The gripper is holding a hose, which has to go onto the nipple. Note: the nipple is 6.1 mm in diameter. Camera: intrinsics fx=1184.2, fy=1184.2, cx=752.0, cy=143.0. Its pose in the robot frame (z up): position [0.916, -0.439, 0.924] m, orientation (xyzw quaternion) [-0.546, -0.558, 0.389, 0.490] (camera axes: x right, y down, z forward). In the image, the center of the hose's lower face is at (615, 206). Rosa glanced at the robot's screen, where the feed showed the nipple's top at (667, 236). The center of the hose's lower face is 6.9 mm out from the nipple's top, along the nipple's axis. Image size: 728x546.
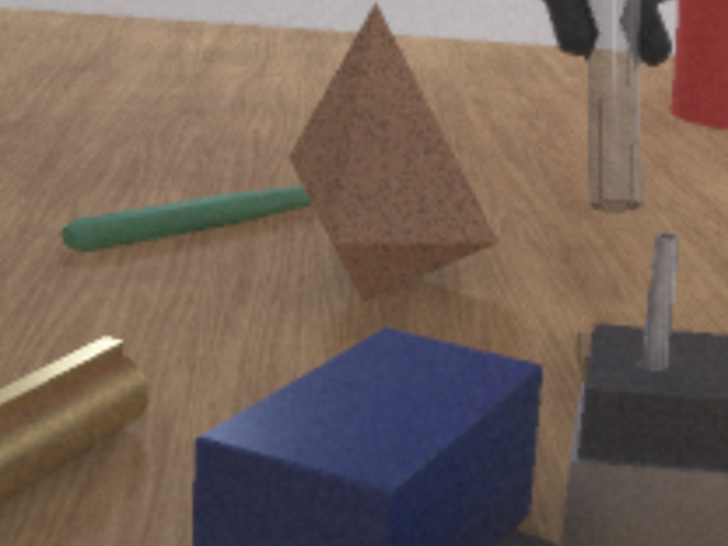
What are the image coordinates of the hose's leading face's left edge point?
(588, 206)

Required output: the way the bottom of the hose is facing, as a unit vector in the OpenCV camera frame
[0.04, 0.96, -0.27]

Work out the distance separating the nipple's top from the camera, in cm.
24.8 cm

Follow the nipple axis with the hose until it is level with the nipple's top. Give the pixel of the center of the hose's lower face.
(612, 238)

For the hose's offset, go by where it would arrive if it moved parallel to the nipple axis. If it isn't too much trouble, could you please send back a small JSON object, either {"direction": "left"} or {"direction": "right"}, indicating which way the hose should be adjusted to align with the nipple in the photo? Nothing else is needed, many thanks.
{"direction": "right"}

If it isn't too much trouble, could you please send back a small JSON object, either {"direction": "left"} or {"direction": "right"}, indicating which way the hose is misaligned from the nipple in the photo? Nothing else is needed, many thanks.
{"direction": "left"}

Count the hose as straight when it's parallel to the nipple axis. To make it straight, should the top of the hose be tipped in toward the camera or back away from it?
It should be tipped 29 degrees in toward the camera.

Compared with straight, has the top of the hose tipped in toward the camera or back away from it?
It has tipped 29 degrees back away from the camera.

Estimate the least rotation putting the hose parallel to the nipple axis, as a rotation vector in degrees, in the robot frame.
[-7, 29, 0]

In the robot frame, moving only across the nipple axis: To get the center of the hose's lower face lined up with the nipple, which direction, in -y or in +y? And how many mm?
11.4 mm +y

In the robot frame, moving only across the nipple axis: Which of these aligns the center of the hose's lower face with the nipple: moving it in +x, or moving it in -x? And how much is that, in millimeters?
Hard to tell from this view: probably between 9.0 mm -x and 1.0 mm +x. I'd look again from closer, or from another side.

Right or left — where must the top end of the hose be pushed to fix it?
It must be pushed to the right.

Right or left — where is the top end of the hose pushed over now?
It is pushed over to the left.

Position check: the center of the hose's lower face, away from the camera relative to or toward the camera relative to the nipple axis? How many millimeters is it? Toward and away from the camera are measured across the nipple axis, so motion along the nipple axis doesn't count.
Unclear from this view: somewhere between 7.0 mm toward and 4.0 mm away. I'd look again from closer, or from another side.

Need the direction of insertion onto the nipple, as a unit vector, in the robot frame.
[0.00, 0.00, -1.00]
